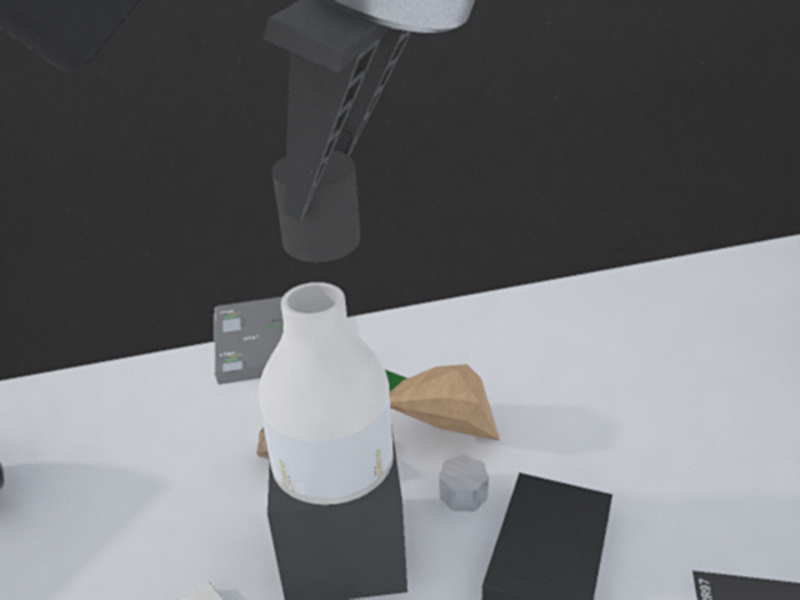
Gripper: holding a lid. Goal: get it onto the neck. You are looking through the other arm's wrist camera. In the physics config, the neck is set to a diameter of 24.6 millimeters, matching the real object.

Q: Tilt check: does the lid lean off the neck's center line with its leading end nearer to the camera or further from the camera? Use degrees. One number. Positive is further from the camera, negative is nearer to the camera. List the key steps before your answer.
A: Leading end at (321,240)
20 mm back along its center line: (316,192)
If it were straight, that would be at (316,190)
The difference has a component of 1.9 px nearer to the camera
At about 1.21 px/mm, that's 1.9 / 1.21 = 1.6 mm
Its back end leans asin(1.6 / 20) = 5° that way, so its leading end points further from the camera
=> 5
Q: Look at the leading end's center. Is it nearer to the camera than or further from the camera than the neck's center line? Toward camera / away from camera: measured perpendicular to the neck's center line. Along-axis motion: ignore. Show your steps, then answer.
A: Leading end at (321,240), neck at (312,298)
Gap along the axis ≈ 26.6 mm
Pushed straight on, it lands at (328,300)
Its miss has a component of 3.8 px nearer to the camera
Scale that way ≈ 1.4 px/mm
Offset = 3.8 / 1.4 = 2.7 mm
=> nearer
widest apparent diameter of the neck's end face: 61 px
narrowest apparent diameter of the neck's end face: 33 px
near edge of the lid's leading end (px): (324,262)
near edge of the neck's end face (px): (314,315)
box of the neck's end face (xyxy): [282, 282, 342, 316]
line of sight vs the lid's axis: 57°
